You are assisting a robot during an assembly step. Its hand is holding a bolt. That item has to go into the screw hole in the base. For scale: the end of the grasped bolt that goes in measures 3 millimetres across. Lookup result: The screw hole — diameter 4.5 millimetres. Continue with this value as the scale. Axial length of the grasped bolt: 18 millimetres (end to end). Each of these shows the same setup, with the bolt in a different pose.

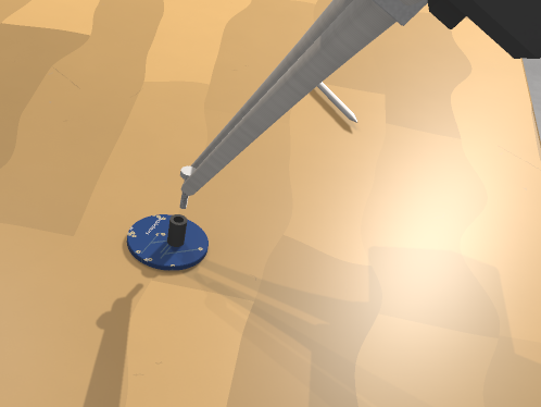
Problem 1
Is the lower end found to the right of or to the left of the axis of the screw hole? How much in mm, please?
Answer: Right, 1 mm
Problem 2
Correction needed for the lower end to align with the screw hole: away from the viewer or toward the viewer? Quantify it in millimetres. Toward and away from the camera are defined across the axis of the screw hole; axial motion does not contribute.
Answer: 0 mm
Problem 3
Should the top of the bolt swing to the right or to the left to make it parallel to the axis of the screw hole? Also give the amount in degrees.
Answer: Left, 2°
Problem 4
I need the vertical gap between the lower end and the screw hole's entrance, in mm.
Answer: 7 mm

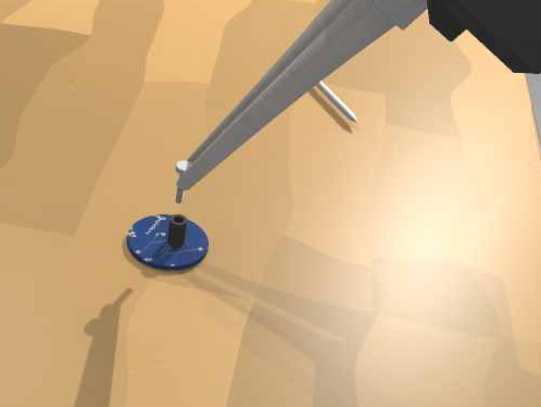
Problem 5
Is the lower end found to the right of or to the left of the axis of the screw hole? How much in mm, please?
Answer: Left, 1 mm
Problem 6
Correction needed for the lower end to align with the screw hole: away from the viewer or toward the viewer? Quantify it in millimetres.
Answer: 0 mm
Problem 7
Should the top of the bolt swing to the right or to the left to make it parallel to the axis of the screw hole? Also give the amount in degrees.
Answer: Left, 2°
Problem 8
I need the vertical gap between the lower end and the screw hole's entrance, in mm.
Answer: 10 mm

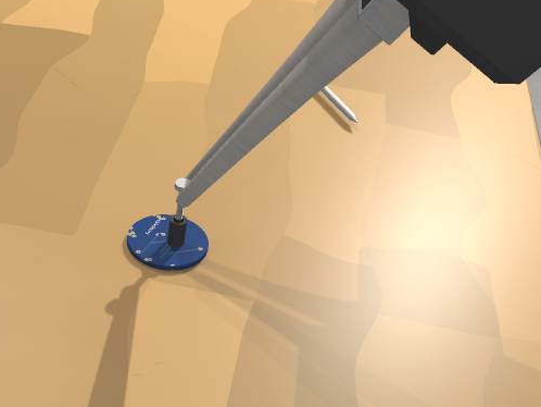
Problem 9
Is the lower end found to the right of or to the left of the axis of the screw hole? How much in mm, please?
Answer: 0 mm
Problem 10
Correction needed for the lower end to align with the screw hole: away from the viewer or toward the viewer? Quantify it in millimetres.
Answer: 0 mm
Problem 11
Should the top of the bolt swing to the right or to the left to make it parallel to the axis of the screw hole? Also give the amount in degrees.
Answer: 0°
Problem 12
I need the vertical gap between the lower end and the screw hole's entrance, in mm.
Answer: 1 mm

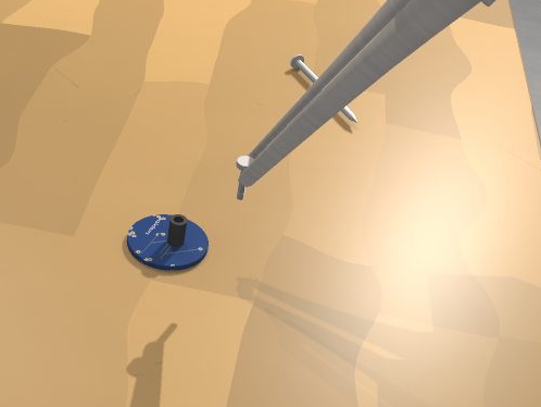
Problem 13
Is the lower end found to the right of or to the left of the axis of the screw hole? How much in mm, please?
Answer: Right, 24 mm
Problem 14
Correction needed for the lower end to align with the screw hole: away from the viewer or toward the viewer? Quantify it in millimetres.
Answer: Away, 4 mm
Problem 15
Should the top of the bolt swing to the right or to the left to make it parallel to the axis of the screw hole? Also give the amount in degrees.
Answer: Right, 2°
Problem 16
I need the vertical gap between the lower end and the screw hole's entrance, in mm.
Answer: 19 mm

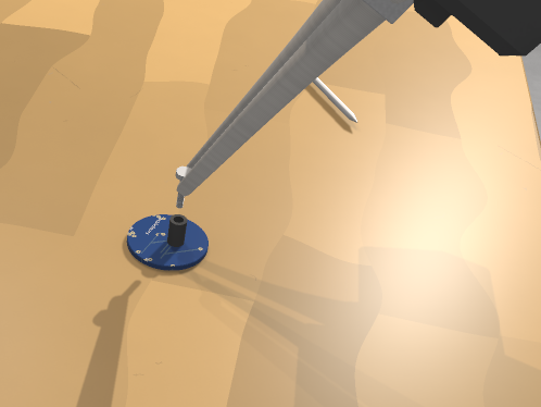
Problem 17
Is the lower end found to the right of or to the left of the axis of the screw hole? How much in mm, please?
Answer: 0 mm
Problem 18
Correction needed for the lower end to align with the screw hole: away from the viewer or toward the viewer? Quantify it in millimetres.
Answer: Toward, 1 mm
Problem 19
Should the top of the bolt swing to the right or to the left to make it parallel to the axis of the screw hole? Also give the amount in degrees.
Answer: Left, 1°
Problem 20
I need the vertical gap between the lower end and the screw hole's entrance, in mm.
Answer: 6 mm

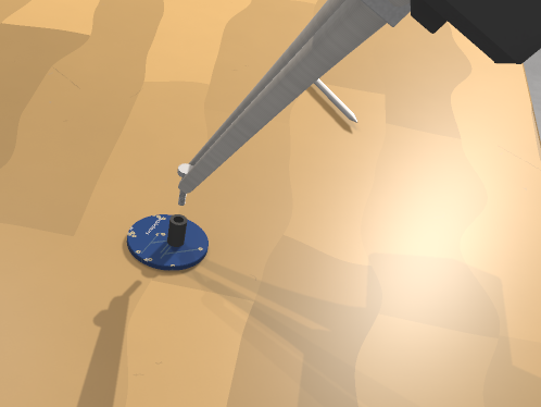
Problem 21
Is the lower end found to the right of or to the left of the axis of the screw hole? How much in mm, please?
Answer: 0 mm
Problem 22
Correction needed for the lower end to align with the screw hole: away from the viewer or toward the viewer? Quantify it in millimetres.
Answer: Toward, 2 mm
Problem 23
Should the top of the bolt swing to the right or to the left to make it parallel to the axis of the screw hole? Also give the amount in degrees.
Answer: Left, 1°
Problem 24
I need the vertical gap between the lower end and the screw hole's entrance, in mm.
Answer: 7 mm

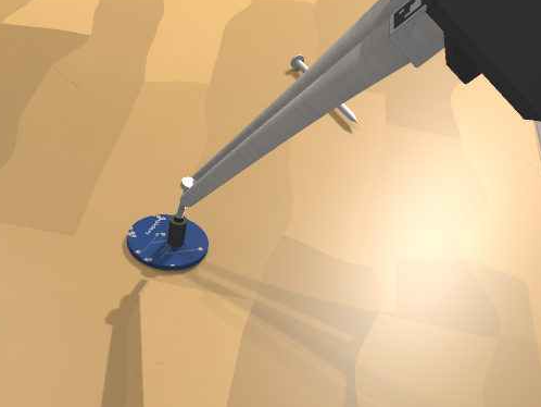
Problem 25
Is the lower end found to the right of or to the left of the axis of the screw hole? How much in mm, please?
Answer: 0 mm
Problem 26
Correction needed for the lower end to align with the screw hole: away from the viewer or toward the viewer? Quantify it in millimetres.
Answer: Away, 2 mm
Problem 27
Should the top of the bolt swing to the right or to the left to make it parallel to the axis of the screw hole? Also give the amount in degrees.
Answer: Left, 8°
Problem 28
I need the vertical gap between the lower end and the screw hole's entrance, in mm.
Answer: 3 mm

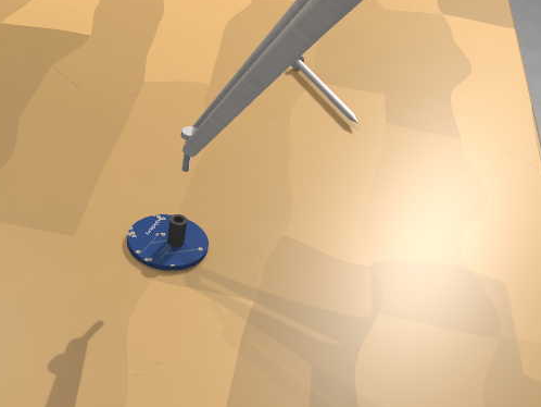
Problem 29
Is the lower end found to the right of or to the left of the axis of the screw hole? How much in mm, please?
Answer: 0 mm
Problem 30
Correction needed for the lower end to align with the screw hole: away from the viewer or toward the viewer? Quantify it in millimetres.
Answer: 0 mm
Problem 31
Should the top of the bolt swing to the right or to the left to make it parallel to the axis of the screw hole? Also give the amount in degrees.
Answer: 0°
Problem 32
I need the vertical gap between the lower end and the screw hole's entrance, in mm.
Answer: 26 mm
